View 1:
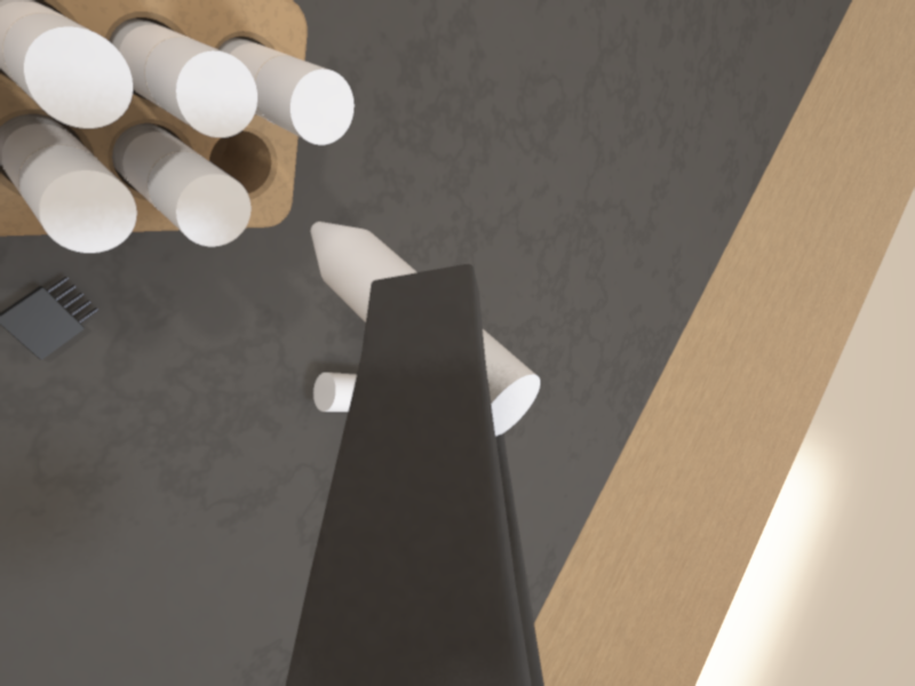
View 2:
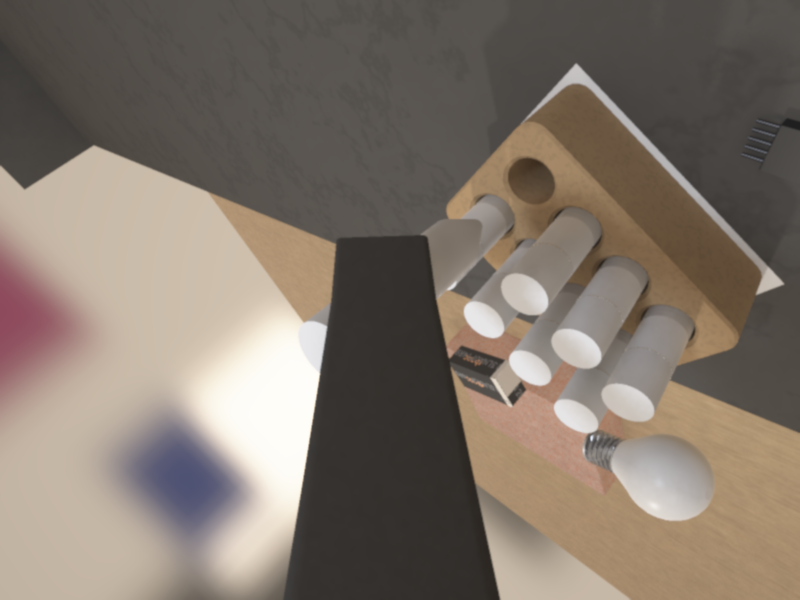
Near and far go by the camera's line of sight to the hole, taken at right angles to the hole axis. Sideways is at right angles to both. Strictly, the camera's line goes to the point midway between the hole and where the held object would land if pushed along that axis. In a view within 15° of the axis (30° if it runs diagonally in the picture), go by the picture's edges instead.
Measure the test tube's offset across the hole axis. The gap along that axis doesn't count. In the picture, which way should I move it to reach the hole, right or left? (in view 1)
left
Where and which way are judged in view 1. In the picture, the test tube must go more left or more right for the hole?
More left
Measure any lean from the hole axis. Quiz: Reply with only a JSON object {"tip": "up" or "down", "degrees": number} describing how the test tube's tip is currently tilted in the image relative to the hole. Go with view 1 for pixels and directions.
{"tip": "up", "degrees": 9.3}
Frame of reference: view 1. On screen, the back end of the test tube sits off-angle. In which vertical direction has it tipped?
Down
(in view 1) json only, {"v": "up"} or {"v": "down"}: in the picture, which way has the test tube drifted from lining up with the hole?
{"v": "down"}
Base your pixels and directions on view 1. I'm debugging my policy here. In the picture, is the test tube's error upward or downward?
Downward
